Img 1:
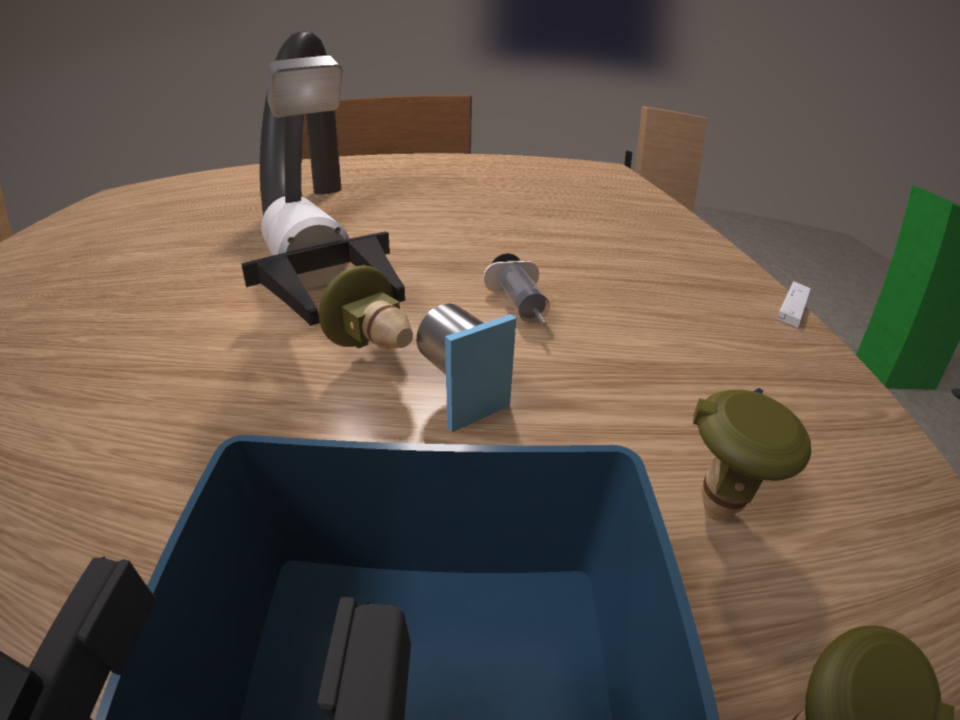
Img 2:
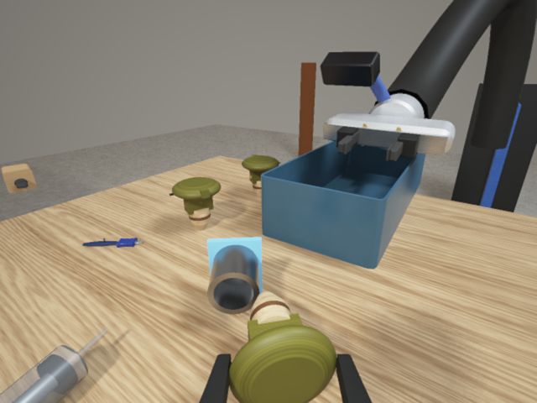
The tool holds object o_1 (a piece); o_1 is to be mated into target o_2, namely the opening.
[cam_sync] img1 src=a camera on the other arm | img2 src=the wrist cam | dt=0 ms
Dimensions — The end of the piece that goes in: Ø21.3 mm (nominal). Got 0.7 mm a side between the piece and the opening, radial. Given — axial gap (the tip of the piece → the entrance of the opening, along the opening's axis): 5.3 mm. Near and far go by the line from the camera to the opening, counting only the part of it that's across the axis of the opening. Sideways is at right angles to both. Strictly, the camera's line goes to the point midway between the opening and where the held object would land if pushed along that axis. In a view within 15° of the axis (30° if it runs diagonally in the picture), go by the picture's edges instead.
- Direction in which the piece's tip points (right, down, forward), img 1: [0.69, 0.41, -0.59]

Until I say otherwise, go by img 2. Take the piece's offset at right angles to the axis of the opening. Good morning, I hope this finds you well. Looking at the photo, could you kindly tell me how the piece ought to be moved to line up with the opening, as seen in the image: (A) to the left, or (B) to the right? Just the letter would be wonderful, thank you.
A

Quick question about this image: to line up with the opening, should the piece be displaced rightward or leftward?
It should be displaced leftward.
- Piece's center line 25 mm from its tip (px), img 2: [274, 333]
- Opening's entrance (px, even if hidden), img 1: [442, 332]

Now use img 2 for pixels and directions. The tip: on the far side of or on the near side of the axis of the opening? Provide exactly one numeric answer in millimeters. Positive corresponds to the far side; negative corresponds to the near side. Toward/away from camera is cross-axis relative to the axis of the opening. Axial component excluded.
-0.7
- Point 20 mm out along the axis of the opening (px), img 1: [421, 316]
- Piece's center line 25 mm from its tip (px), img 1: [376, 319]
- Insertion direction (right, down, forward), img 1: [0.59, 0.46, -0.66]
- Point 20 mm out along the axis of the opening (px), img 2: [231, 320]
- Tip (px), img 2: [265, 298]
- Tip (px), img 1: [404, 338]
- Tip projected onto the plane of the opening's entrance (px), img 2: [265, 292]
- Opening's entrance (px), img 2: [233, 294]
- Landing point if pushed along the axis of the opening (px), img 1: [410, 342]
